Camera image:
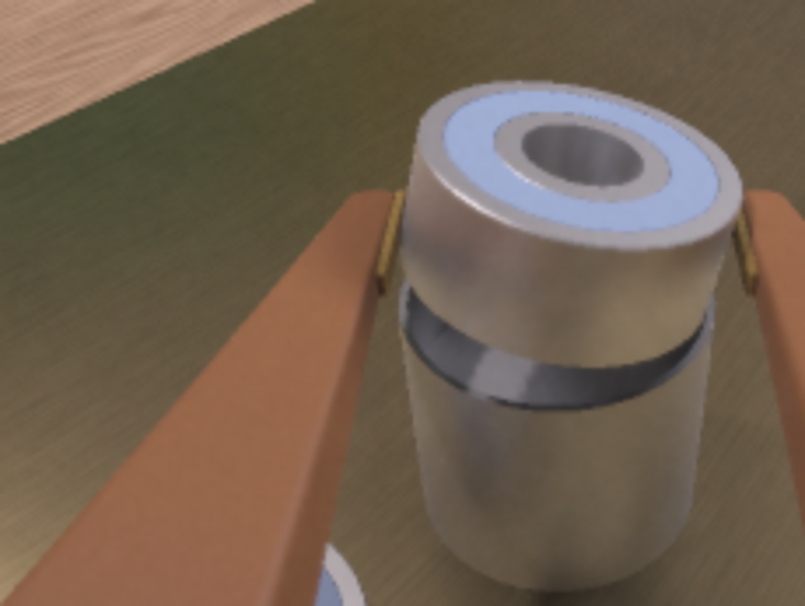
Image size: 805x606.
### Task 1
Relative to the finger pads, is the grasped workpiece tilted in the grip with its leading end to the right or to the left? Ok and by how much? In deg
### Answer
left, 11°

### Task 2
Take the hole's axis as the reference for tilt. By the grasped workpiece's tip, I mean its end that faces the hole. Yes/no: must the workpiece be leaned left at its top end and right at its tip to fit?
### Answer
yes

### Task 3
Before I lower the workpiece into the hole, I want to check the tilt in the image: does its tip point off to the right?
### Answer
No

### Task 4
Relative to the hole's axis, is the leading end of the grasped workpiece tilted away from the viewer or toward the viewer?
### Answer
toward

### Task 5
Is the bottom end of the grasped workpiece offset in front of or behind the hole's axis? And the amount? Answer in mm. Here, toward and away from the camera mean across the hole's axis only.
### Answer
in front, 4.3 mm

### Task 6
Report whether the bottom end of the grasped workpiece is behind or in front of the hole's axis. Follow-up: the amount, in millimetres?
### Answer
in front, 4.3 mm

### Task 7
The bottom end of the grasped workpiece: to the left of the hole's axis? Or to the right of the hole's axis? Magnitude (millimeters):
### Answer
left, 0.1 mm

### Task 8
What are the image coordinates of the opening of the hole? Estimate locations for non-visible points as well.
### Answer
(556, 297)

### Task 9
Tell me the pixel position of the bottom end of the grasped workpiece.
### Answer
(555, 265)

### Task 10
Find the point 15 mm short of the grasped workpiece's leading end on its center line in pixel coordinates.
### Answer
(576, 179)

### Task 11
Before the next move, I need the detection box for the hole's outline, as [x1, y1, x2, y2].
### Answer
[407, 211, 706, 405]

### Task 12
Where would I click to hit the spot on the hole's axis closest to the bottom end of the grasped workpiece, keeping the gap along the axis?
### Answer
(556, 247)

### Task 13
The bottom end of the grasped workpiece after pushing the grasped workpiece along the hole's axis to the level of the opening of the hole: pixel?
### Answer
(556, 316)

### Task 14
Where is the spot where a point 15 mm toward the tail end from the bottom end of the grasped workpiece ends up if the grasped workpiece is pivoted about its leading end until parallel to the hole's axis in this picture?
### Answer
(555, 182)
